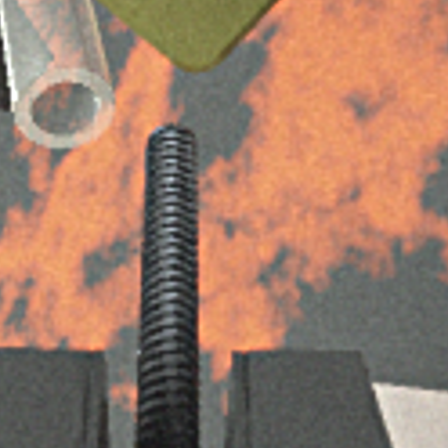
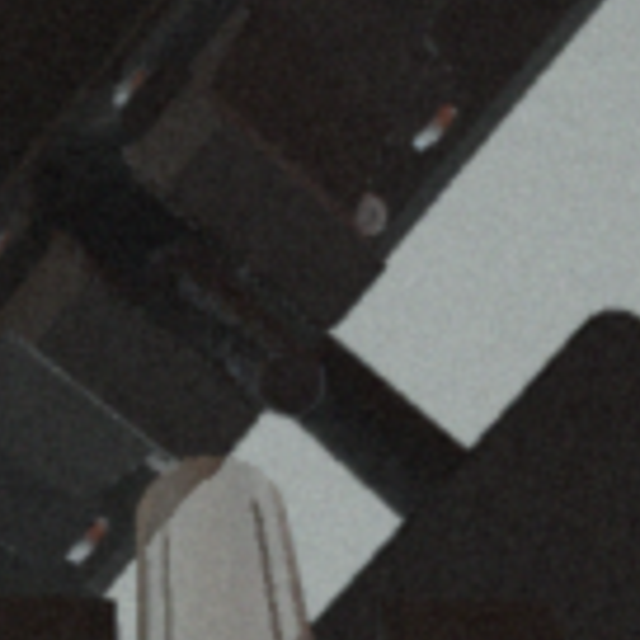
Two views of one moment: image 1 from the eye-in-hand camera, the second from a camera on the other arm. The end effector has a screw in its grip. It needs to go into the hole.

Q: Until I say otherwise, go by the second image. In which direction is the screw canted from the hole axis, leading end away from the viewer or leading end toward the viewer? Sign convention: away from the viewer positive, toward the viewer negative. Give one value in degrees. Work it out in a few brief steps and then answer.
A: Leading end at (291, 383)
30 mm back along its center line: (194, 287)
If it were straight, that would be at (251, 227)
The difference has a component of 47.4 px away from the viewer
At about 13.35 px/mm, that's 47.4 / 13.35 = 3.6 mm
Its back end leans asin(3.6 / 30) = 7° that way, so its leading end points toward the viewer
So: -7
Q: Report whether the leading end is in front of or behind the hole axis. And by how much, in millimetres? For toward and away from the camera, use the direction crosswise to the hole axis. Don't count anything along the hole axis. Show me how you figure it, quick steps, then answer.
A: The second image: leading end at (291, 383), hole at (211, 524)
The first image: leading end at (171, 141), hole at (65, 109)
Let g be the gap along the axis, d the offset away from the second image's camera, and s the offset to the right in the second image
s ≈ 5.4 mm
In the second image it looks 7.0 mm out along the axis: 0.46 g - 0.89 d + 0.07 s = 7.0
In the first image it looks 3.9 mm out along the axis: 0.63 g - 0.65 d - 0.43 s = 3.9
Solving: g = 4.7 mm, d = -5.0 mm
So: in front, 5.0 mm
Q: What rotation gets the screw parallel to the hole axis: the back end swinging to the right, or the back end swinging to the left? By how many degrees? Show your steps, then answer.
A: Leading end at (291, 383)
30 mm back along its center line: (194, 287)
If it were straight, that would be at (251, 227)
The difference has a component of 65.7 px to the left
At about 13.91 px/mm, that's 65.7 / 13.91 = 4.7 mm
Its back end leans asin(4.7 / 30) = 9° that way, so its leading end points to the right
So: right, 9°
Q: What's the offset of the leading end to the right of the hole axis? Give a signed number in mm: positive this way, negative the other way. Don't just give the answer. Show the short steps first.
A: Leading end at (291, 383), hole at (211, 524)
Gap along the axis ≈ 4.4 mm
Pushed straight in, it lands at (299, 416)
Its miss has a component of 105.1 px to the right
Scale that way ≈ 19.62 px/mm
Offset = 105.1 / 19.62 = 5.4 mm
So: 5.4
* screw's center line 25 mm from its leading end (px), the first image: (167, 416)
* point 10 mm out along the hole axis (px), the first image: (83, 197)
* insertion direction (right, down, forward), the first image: [-0.22, -0.68, 0.70]
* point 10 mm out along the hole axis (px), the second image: (203, 444)
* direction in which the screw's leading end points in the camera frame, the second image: [0.22, 0.25, -0.94]
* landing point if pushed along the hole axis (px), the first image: (160, 105)
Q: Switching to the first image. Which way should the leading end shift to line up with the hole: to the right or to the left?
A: left
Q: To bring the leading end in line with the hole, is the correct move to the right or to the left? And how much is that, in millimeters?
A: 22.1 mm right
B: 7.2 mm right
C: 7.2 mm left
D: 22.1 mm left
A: C
